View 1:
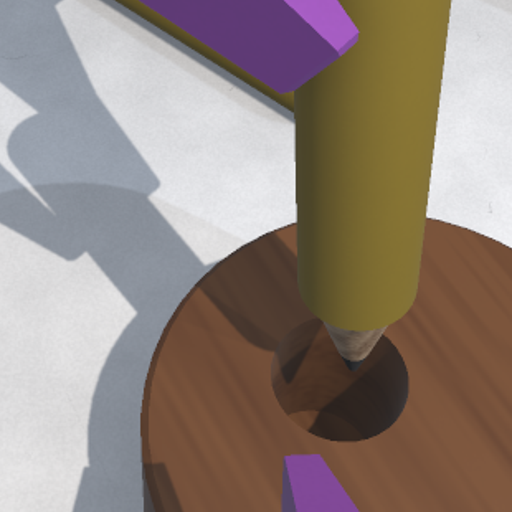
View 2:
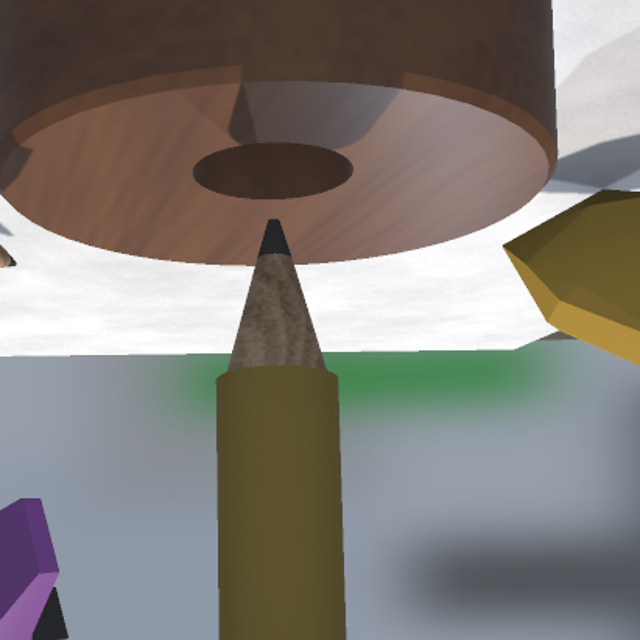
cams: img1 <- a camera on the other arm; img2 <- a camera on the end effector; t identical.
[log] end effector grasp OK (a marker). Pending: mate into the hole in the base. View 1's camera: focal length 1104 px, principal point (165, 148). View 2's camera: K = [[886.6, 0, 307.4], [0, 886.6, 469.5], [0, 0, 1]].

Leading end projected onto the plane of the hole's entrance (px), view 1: (347, 384)
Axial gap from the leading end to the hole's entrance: 6.8 mm
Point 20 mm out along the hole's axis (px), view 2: (277, 301)
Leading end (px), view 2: (273, 221)
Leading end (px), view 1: (352, 366)
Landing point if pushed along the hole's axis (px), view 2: (272, 178)
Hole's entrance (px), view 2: (273, 173)
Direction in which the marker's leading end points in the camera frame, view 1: [0.10, 0.67, 0.73]
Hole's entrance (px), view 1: (339, 376)
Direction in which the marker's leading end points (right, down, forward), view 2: [-0.03, -0.99, 0.14]
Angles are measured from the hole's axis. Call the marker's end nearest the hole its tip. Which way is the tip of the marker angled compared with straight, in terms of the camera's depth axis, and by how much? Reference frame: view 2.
Away from the camera, 7.0°
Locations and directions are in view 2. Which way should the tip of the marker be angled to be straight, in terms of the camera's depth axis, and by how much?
Toward the camera, 7.0°
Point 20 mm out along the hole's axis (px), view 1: (354, 322)
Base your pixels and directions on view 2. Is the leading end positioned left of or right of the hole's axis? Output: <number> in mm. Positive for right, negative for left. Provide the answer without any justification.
-0.1
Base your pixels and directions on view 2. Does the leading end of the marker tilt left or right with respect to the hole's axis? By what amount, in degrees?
Right, 0.7 degrees
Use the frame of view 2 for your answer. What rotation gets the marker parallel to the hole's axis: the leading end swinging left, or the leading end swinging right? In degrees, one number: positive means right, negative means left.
-0.7
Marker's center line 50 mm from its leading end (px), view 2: (280, 539)
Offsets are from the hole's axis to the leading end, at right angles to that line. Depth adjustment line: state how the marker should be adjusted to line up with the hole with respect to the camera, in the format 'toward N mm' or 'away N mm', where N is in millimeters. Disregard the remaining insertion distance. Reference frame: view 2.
toward 2.0 mm
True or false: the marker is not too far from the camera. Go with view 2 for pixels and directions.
False
